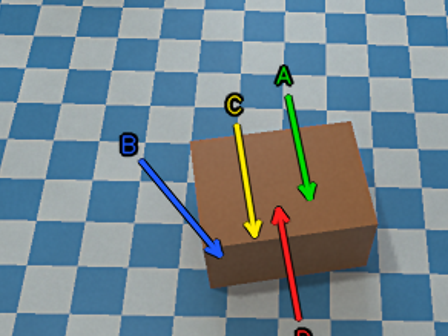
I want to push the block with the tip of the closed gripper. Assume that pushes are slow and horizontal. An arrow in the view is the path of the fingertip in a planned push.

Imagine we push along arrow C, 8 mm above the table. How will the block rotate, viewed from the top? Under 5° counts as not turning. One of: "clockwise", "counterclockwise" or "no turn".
counterclockwise
